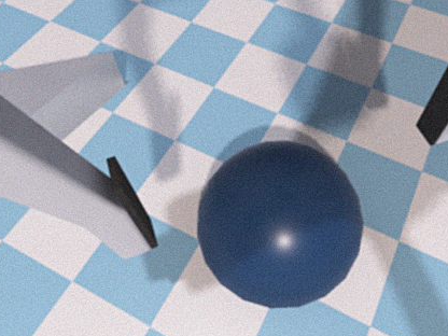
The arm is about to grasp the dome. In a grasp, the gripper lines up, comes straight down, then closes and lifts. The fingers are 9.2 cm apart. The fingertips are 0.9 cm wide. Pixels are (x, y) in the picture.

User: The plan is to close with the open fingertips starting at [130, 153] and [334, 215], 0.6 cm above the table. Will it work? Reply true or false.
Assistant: false
